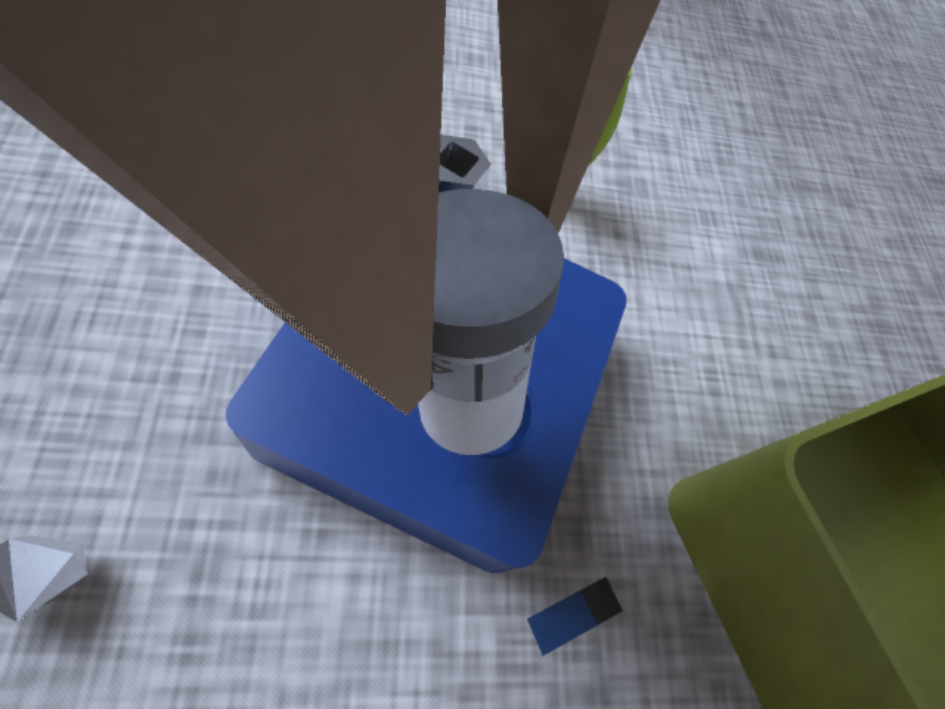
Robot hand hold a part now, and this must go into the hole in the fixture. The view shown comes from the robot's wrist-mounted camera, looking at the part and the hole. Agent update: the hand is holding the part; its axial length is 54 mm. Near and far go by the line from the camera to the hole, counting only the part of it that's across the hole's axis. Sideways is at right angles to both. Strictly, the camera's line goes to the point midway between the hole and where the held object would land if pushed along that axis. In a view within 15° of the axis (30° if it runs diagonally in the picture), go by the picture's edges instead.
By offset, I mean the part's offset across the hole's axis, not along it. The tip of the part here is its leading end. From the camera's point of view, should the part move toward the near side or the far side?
Toward the far side.
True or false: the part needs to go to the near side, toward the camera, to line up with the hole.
False
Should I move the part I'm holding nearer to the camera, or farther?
I should move it farther.
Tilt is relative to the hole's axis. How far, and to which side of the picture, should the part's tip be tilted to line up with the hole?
14° to the left
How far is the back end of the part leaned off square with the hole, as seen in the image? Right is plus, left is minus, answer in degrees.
-14°
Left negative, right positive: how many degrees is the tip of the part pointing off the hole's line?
14°
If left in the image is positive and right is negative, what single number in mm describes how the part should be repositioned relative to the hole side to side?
-3.2 mm
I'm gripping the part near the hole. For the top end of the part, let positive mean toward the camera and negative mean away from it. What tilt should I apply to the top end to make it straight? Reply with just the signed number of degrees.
2
